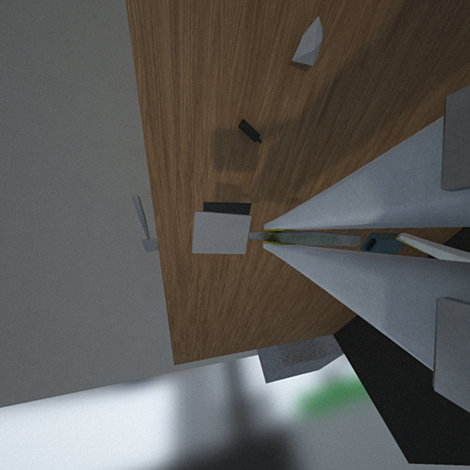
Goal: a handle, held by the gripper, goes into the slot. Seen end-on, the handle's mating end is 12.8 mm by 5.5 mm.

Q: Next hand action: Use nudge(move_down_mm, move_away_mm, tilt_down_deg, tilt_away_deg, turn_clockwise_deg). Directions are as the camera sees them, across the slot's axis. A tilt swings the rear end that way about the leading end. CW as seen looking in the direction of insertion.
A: nudge(3.6, 4.0, 2, -2, 14)
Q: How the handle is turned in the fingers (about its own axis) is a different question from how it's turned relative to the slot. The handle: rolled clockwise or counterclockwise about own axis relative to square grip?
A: clockwise
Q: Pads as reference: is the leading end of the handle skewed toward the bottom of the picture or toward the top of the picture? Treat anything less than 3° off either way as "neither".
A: neither
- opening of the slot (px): (370, 244)
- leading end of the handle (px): (360, 240)
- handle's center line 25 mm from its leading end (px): (338, 239)
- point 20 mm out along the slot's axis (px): (355, 244)
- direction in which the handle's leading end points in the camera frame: [0.96, 0.04, 0.28]
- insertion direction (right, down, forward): [0.95, 0.02, 0.32]
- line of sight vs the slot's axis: 34°
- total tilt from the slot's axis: 3°
